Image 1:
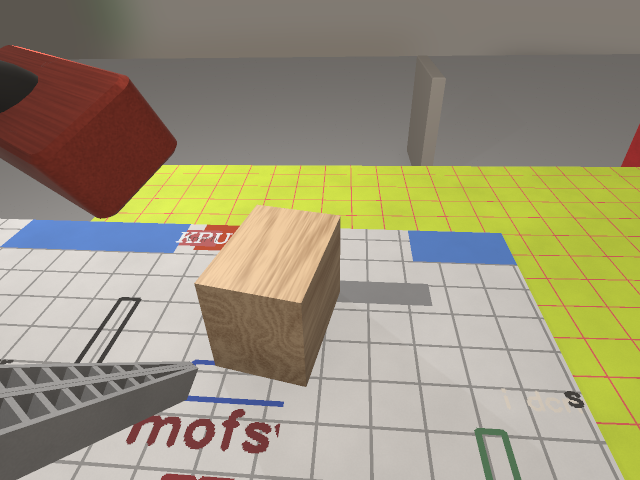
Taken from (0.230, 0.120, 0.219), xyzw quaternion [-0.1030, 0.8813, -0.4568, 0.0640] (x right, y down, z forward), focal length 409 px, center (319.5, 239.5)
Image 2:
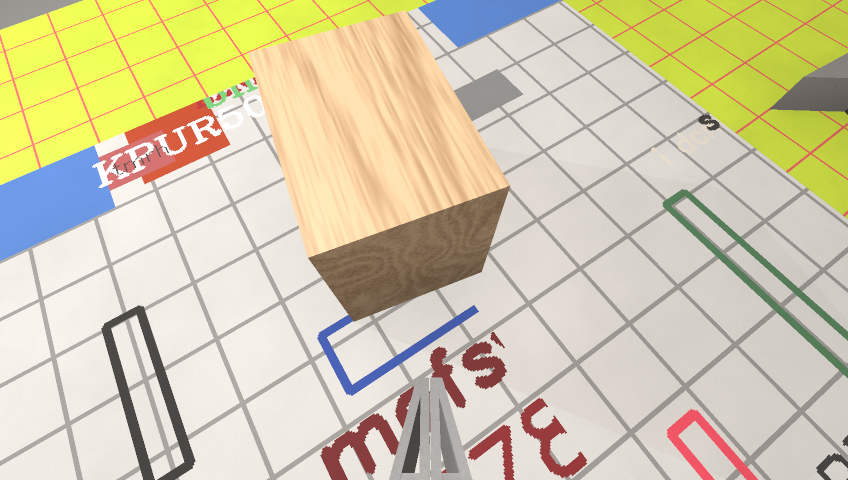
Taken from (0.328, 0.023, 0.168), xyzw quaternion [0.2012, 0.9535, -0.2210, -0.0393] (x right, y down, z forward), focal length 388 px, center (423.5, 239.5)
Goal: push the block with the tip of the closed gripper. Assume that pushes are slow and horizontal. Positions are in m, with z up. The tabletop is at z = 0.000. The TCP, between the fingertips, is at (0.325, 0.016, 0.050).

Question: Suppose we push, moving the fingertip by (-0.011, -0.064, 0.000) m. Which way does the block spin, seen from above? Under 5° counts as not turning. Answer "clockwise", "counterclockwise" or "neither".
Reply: neither

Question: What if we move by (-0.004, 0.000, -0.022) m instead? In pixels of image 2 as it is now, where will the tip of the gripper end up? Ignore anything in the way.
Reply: (442, 398)

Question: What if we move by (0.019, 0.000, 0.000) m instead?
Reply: (366, 429)

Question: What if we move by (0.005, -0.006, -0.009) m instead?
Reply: (406, 387)

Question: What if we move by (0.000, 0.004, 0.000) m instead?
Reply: (435, 414)

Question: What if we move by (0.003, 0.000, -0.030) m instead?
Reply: (422, 409)

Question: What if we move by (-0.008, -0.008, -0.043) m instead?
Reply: (438, 377)

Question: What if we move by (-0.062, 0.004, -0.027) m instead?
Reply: (589, 342)
